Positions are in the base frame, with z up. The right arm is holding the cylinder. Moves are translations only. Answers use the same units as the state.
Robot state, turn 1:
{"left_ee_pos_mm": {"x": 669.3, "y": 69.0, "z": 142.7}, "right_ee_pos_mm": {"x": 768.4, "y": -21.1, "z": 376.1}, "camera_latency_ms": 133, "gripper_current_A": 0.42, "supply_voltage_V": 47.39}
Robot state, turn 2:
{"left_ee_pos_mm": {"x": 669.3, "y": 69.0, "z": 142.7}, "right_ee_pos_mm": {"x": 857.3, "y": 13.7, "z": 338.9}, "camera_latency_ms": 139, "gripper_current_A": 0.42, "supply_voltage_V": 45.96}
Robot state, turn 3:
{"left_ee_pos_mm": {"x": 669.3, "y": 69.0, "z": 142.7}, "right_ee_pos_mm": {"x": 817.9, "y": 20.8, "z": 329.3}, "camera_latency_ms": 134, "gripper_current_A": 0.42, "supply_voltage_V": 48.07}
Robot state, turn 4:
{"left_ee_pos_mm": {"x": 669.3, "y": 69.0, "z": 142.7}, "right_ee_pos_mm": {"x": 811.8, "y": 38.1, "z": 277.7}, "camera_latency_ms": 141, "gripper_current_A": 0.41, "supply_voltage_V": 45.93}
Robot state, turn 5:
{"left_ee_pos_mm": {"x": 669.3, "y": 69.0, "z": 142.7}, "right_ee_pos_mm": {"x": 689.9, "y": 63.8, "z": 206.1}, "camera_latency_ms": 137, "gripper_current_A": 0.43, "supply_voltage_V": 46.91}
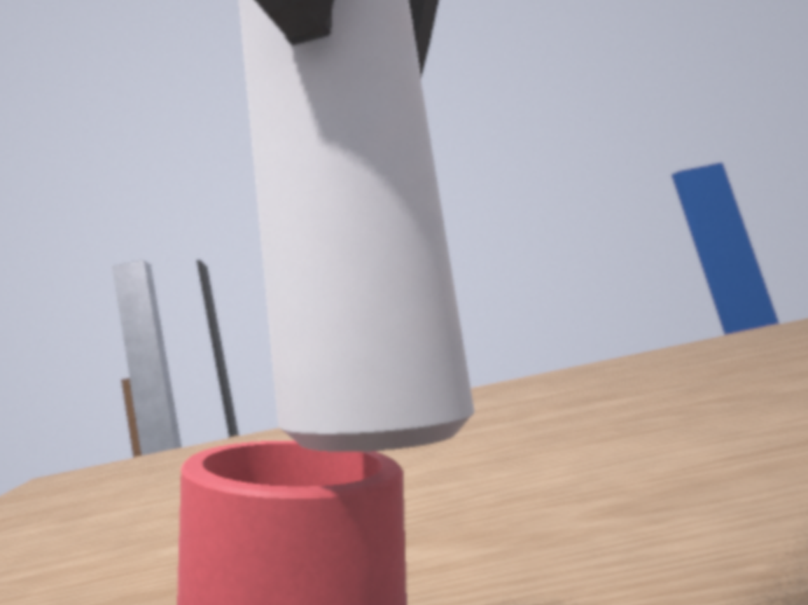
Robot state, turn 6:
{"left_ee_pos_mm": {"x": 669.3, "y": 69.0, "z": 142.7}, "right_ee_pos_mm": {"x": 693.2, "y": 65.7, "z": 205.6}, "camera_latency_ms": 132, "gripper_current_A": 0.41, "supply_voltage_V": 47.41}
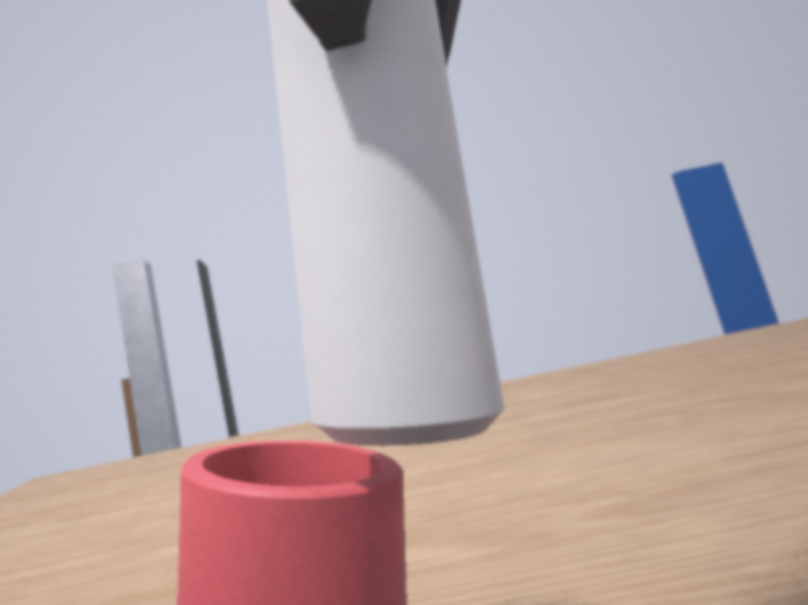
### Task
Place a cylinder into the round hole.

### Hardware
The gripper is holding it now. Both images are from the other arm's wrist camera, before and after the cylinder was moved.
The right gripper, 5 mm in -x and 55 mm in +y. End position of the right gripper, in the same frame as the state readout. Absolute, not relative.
{"x": 688.2, "y": 120.7, "z": 205.6}
